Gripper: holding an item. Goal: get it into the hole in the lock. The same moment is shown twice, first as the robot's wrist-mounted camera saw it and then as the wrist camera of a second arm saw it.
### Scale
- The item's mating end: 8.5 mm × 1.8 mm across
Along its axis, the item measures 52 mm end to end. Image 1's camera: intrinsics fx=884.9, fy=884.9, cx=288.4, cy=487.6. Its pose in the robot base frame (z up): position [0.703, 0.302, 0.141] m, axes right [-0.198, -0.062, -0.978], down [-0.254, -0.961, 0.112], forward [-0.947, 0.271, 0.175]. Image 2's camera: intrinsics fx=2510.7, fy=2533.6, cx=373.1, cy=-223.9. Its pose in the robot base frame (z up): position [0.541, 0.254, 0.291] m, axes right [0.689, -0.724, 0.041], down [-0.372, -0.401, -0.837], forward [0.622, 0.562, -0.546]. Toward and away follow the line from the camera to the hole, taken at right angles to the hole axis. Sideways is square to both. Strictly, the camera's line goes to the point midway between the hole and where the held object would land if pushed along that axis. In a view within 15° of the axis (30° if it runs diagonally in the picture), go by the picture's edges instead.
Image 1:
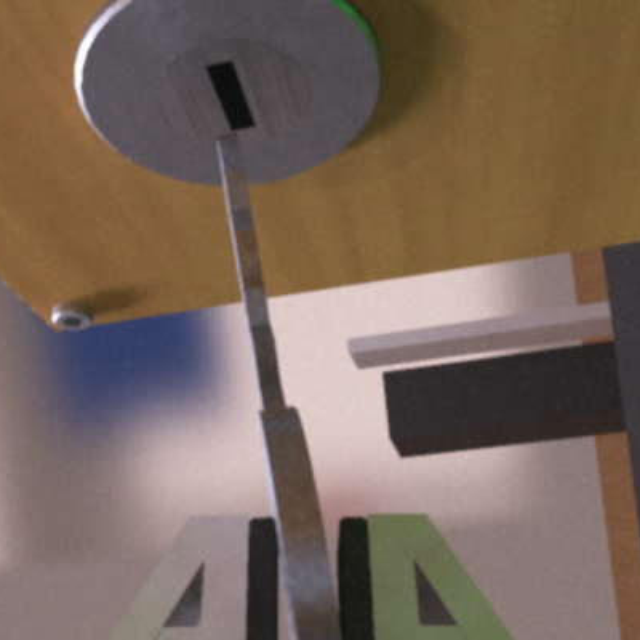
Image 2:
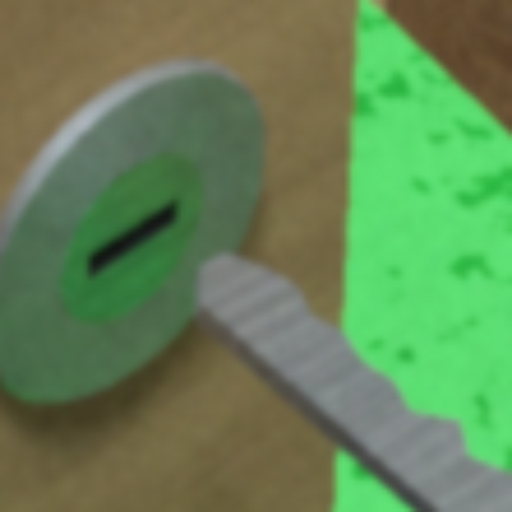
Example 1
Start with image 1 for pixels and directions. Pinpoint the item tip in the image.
(227, 143)
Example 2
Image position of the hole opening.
(231, 97)
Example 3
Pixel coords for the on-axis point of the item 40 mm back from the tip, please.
(301, 569)
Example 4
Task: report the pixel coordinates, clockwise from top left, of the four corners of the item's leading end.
(217, 135), (236, 132), (238, 151), (219, 154)
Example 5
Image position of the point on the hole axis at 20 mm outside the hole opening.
(241, 286)
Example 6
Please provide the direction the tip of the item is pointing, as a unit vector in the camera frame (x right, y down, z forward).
[-0.16, -0.94, 0.29]
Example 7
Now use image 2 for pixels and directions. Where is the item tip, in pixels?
(210, 268)
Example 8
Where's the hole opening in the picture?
(133, 237)
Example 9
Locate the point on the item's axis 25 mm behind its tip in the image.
(454, 477)
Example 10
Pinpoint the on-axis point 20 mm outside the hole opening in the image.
(320, 379)
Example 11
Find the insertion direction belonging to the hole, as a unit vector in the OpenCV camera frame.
[-0.72, -0.40, 0.56]
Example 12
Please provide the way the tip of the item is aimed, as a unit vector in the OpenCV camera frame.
[-0.72, -0.49, 0.50]
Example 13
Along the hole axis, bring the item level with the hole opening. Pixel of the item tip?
(152, 224)
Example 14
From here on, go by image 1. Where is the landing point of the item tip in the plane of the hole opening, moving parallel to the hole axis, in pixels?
(224, 83)
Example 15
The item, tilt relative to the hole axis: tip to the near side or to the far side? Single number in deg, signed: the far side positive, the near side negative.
1
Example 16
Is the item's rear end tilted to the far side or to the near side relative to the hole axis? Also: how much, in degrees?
Near side, 1 degree
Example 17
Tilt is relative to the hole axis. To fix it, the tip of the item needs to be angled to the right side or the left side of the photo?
It needs to be angled to the right side.
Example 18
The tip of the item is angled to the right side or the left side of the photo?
It is angled to the left side.
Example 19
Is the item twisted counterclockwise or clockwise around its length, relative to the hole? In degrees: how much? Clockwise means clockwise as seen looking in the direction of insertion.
Clockwise, 11 degrees
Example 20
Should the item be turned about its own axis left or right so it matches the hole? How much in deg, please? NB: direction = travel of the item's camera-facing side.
Left, 11 degrees
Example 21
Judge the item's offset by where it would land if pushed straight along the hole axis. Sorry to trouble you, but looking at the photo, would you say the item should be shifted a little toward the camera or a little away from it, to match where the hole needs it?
away
